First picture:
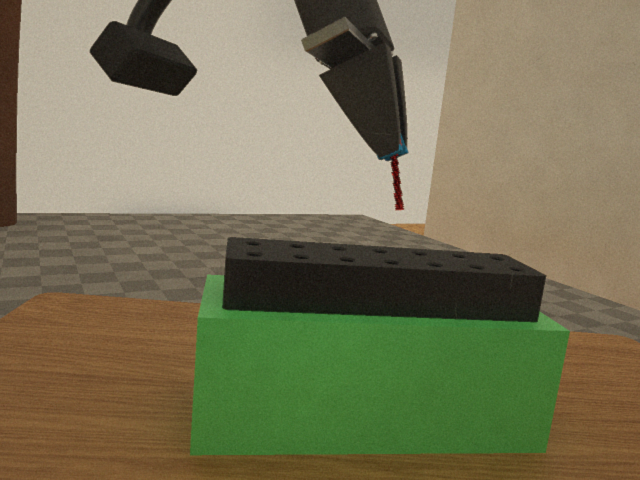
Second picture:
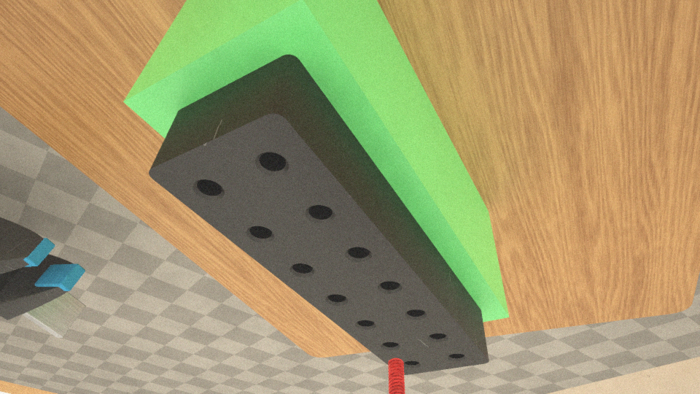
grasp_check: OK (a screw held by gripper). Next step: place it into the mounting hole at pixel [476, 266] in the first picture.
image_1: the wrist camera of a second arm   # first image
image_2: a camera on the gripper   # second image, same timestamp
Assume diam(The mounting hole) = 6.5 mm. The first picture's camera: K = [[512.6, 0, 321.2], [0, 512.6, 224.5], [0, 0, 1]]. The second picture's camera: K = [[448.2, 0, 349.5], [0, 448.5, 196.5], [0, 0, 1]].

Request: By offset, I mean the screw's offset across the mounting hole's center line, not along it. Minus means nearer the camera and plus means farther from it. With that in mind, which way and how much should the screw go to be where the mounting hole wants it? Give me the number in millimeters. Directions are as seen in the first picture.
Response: -3.8 mm
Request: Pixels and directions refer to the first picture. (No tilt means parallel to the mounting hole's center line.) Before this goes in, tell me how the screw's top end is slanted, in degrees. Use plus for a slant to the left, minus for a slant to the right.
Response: +14°
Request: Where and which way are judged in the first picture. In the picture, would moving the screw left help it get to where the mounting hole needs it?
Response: No
